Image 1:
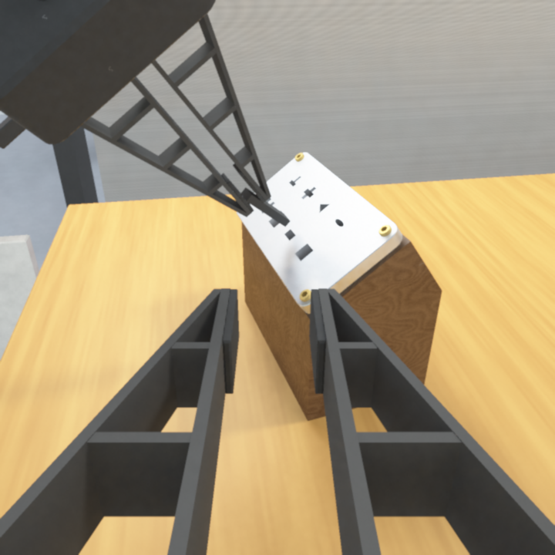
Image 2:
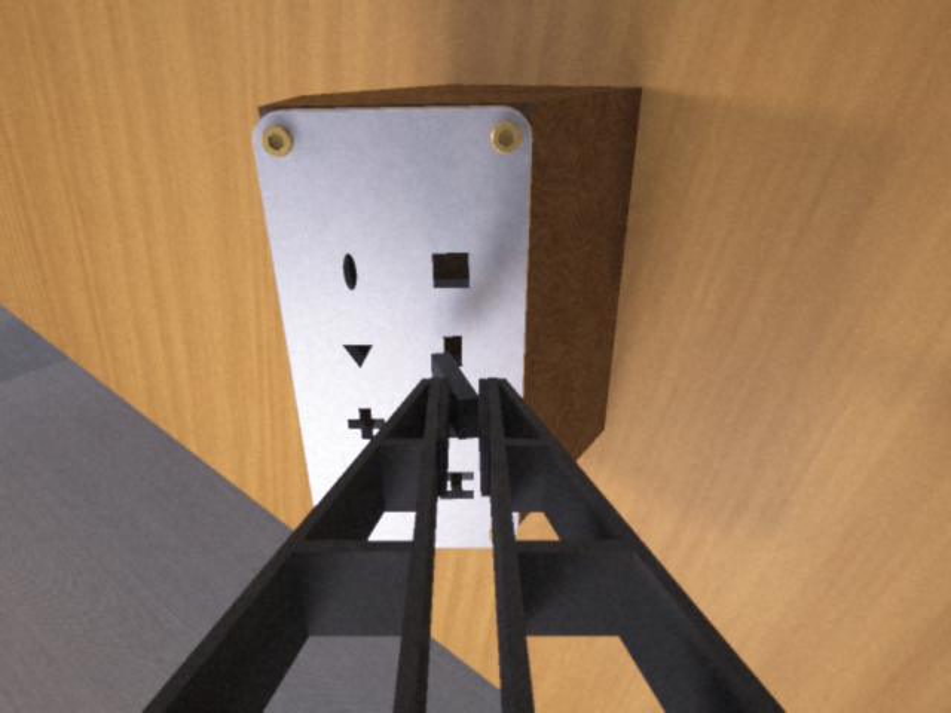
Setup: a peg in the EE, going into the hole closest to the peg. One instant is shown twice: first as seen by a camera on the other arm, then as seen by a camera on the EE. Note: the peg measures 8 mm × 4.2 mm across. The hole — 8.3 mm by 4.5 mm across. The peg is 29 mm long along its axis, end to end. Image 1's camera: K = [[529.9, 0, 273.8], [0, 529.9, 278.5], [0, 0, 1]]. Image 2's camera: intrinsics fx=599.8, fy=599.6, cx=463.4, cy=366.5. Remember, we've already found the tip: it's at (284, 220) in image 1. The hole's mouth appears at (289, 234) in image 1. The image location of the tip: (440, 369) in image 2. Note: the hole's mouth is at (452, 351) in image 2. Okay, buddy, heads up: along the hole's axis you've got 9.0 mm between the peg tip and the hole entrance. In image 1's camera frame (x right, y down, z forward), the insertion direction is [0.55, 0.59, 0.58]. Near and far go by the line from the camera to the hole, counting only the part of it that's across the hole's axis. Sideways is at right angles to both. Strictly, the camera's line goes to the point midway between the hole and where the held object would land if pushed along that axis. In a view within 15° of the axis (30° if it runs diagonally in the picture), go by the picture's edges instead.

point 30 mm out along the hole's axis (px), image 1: (257, 196)
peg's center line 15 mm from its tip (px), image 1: (265, 207)
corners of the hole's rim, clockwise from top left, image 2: (443, 336), (461, 335), (462, 366), (444, 367)
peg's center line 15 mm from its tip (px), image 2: (453, 392)
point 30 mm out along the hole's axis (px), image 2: (450, 418)
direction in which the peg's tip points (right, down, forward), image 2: [-0.22, -0.30, 0.93]
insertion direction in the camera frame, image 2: [0.00, -0.46, 0.89]
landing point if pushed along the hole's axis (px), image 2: (441, 352)
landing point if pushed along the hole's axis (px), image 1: (293, 231)

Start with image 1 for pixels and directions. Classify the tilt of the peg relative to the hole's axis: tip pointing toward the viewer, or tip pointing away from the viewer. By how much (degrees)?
away, 9.1 deg

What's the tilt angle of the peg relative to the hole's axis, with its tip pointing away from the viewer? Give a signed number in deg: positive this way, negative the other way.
9.1

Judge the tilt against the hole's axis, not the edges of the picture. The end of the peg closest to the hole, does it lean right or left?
It leans right.

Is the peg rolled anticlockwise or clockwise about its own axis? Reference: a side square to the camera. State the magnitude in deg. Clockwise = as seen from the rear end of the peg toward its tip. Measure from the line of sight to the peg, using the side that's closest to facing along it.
Unclear from this view: somewhere between 14.0 deg clockwise and 15.0 deg anticlockwise. A closer look or another angle would help.

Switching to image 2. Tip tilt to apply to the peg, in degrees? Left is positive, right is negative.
-12.0°
